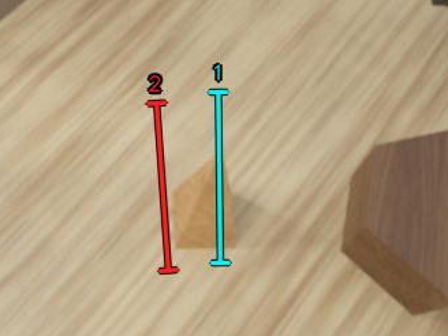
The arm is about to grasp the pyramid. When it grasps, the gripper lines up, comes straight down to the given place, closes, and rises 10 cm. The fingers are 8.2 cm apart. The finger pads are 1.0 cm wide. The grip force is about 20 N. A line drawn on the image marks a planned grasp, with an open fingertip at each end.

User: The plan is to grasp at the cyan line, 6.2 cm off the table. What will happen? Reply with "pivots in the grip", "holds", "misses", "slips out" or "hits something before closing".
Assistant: holds
